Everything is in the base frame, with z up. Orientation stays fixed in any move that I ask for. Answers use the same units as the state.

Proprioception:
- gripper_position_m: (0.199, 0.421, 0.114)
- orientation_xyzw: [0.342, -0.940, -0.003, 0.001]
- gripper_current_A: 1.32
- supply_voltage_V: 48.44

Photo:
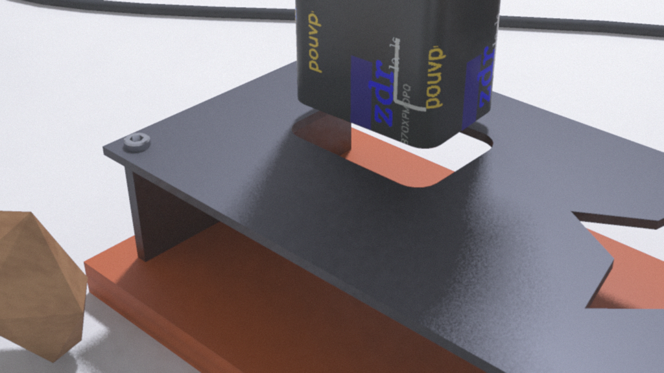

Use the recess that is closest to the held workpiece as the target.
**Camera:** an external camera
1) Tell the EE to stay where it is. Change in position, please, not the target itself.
(0.000, 0.000, 0.000)

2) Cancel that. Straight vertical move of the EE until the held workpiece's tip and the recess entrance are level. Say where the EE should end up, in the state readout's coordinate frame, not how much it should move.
(0.199, 0.421, 0.109)
